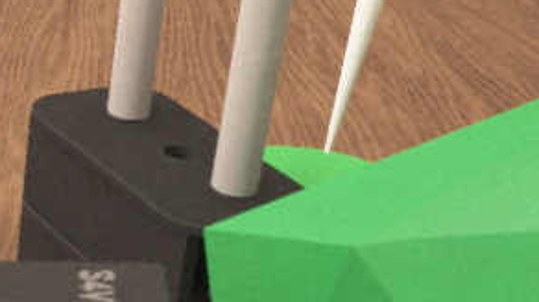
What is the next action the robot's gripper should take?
Swing the held dropper's tail end 4° left and 5° closer to the camera, pivoting on its leading end. Shift the held dropper 28.6 mm left and 15.4 mm farther from the camera. Then guide it straight in.
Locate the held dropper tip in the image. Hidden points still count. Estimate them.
(327, 152)
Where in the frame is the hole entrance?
(178, 151)
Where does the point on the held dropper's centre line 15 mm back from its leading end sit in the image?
(348, 76)
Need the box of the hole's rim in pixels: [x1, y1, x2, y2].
[163, 145, 193, 158]
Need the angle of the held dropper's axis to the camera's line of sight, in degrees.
73
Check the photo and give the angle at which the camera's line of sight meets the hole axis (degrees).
67
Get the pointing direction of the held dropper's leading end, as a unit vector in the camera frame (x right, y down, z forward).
[-0.19, 0.89, 0.40]
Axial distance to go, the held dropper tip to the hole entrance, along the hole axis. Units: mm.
11.6 mm
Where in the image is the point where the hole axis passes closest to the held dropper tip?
(186, 99)
